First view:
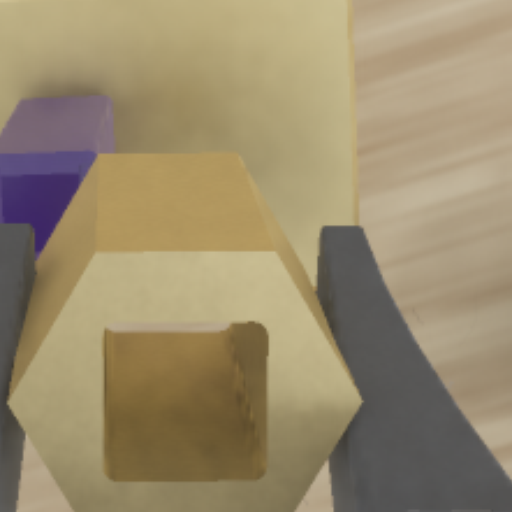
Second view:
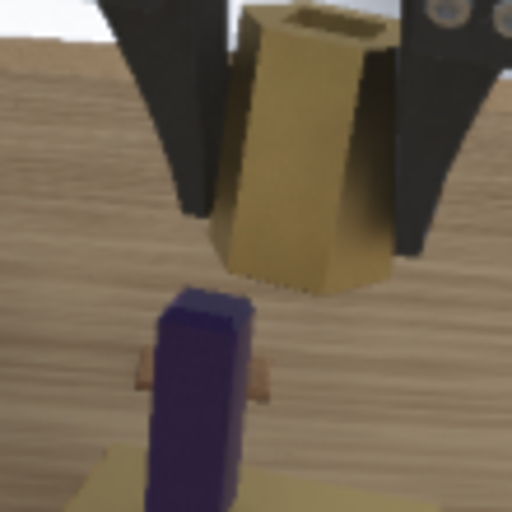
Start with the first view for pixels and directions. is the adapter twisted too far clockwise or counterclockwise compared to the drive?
clockwise

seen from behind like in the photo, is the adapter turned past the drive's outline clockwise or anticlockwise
clockwise

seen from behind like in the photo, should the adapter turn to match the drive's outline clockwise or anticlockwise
anticlockwise

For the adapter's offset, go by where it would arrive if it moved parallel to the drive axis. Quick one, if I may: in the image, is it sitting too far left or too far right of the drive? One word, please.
right

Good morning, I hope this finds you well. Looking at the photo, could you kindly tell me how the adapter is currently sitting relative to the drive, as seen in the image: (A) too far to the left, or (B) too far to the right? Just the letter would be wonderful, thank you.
B

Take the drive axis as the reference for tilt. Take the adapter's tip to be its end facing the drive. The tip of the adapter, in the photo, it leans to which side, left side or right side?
left

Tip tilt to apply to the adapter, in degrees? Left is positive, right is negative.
-3°

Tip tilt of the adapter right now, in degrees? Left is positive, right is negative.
+3°
